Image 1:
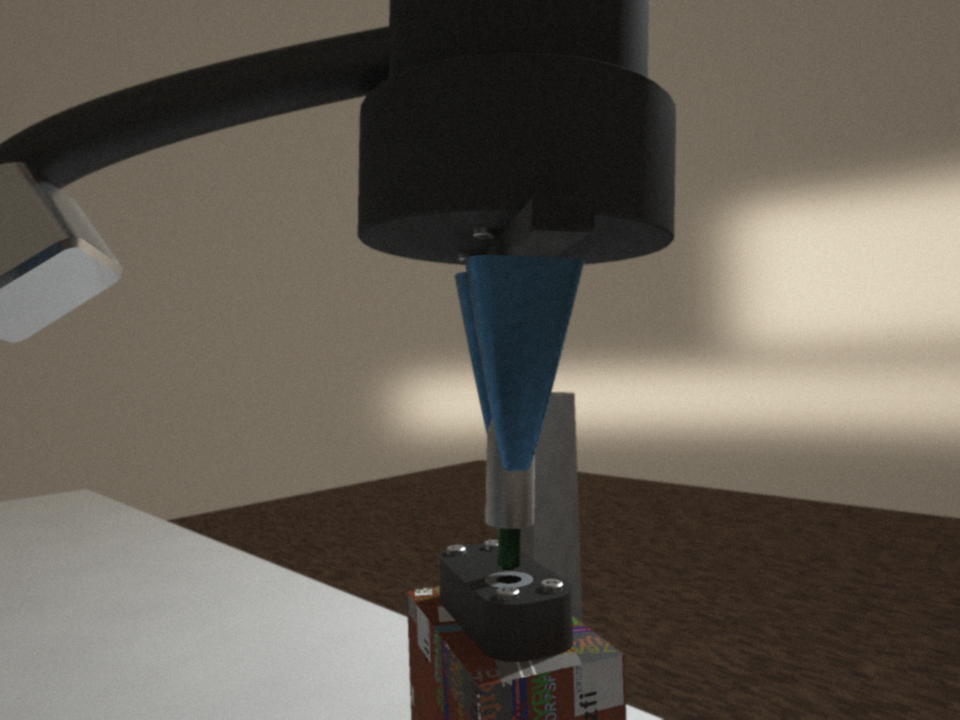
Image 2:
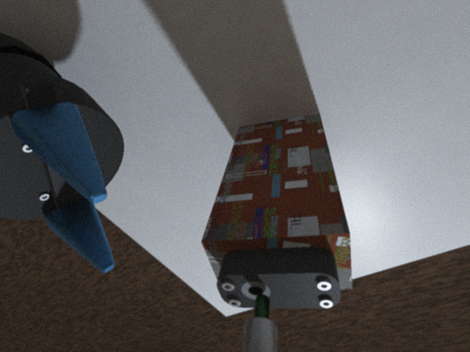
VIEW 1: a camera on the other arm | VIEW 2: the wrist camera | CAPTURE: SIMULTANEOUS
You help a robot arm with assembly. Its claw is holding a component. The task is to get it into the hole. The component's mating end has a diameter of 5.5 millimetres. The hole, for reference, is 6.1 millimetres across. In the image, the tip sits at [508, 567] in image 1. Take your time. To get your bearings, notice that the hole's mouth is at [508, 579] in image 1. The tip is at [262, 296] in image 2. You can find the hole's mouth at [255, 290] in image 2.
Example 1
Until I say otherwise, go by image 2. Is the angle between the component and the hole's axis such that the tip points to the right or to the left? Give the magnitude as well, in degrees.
0.3° left

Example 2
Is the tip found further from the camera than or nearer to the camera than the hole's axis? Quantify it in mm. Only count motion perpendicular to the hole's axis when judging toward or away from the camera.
1 mm further

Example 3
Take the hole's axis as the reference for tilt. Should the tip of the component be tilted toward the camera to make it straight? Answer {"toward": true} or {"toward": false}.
{"toward": false}

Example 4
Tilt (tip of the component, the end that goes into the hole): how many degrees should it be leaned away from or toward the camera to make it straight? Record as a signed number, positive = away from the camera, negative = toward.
3.0°
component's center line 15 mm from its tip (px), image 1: [509, 506]
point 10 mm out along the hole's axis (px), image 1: [507, 537]
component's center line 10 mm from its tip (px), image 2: [261, 322]
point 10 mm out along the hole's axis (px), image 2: [253, 315]
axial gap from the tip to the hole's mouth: 2 mm
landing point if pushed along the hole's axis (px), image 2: [263, 292]
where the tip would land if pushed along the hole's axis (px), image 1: [509, 575]

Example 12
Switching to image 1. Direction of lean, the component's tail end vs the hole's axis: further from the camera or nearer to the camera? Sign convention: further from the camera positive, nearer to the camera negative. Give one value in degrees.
0.7

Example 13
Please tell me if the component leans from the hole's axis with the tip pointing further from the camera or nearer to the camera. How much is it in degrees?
0.7° nearer

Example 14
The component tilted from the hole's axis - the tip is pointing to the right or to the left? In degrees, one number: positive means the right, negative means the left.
-2.9

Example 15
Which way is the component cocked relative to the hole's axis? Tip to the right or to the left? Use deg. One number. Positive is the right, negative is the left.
-2.9
